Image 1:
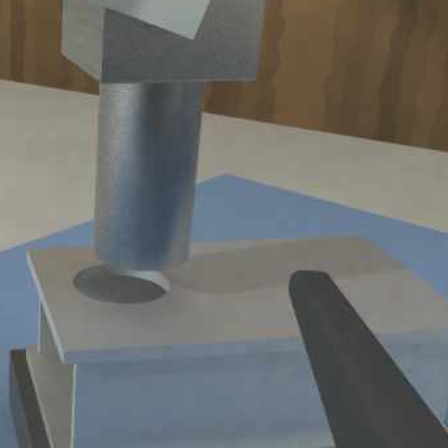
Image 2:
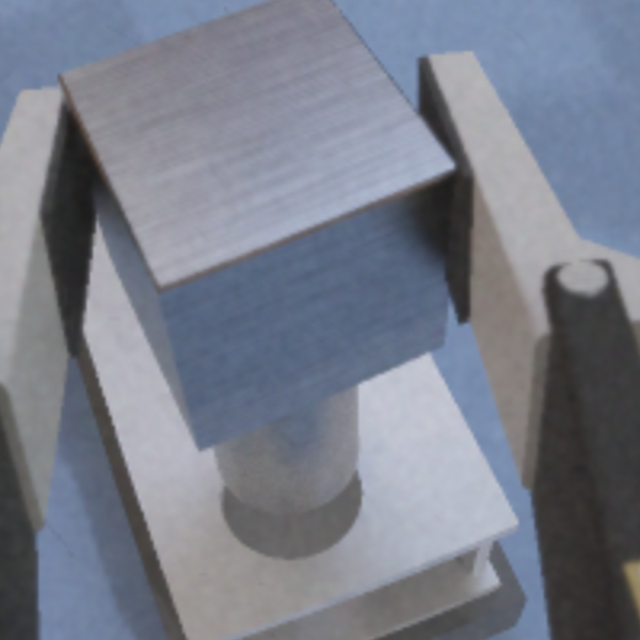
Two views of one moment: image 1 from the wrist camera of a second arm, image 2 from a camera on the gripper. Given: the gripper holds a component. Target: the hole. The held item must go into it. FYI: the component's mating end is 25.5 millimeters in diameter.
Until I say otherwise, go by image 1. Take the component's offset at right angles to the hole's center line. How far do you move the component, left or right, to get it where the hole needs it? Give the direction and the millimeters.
4.6 mm left

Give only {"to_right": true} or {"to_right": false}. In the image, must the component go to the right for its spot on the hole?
{"to_right": false}

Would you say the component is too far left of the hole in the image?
No
